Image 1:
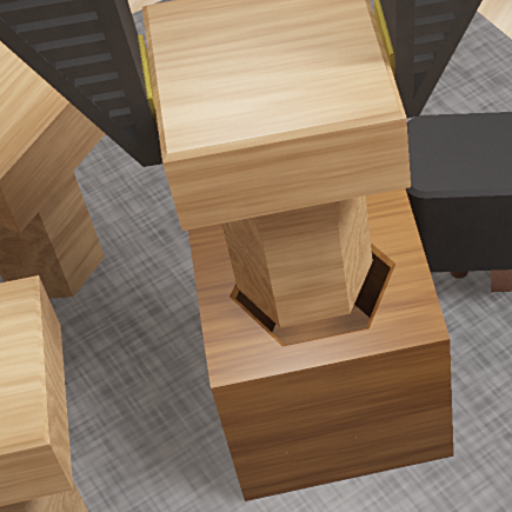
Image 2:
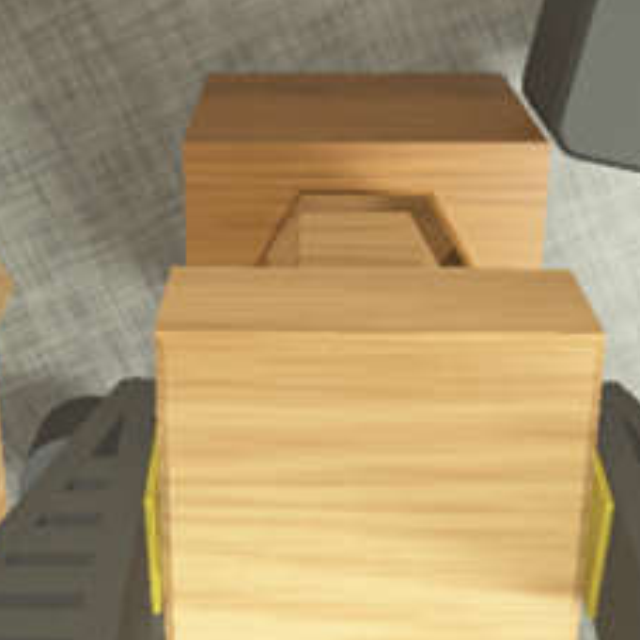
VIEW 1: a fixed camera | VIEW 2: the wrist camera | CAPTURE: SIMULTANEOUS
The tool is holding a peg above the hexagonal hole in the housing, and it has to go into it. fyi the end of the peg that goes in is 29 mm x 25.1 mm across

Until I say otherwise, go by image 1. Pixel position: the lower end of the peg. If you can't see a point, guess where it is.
(305, 274)
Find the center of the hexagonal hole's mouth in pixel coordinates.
(313, 280)
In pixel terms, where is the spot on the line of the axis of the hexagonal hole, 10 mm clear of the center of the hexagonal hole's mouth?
(308, 249)
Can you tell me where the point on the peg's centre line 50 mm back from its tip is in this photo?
(275, 100)
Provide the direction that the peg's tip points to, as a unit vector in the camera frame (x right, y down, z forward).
[0.03, 0.63, 0.78]
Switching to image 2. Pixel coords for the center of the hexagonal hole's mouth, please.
(362, 298)
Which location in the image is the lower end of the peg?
(352, 299)
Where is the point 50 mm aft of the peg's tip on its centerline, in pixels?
(369, 478)
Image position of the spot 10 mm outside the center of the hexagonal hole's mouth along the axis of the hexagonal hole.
(365, 325)
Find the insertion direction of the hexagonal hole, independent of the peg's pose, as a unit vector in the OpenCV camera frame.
[0.03, -0.36, 0.93]
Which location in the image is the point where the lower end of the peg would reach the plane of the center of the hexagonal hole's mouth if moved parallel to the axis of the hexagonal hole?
(352, 294)
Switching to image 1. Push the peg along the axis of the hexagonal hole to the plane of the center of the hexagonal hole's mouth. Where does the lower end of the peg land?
(306, 279)
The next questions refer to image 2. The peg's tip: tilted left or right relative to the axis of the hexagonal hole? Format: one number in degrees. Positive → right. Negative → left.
0
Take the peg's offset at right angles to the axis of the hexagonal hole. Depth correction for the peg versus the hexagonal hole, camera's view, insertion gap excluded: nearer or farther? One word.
farther
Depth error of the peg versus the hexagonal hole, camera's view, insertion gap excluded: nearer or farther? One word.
nearer
